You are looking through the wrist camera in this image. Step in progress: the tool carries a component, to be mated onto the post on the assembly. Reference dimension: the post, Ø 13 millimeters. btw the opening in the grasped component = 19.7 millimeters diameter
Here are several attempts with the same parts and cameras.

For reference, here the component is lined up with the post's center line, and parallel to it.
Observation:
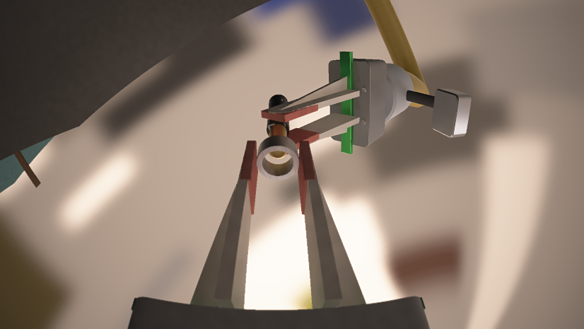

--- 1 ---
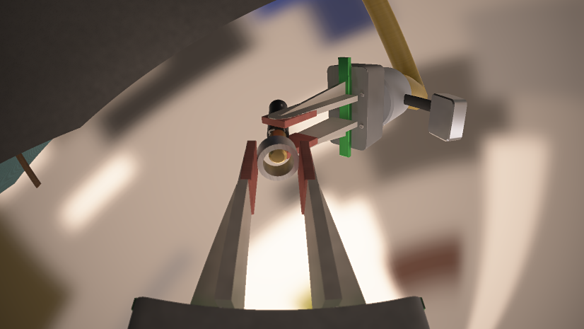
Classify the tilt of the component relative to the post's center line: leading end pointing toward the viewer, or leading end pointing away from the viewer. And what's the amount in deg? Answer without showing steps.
6° away

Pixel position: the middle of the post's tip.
(277, 157)

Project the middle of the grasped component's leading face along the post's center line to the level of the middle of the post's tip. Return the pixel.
(276, 150)

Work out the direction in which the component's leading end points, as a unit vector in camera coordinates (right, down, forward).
[-0.13, -0.48, 0.87]

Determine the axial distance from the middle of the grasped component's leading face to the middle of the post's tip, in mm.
4.1
